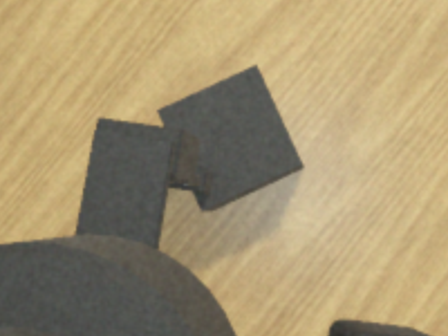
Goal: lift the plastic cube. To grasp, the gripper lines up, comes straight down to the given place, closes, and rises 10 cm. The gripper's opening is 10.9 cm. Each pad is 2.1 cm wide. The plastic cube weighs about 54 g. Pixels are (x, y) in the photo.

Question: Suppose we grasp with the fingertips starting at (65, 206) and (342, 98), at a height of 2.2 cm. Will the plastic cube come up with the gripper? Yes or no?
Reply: Yes
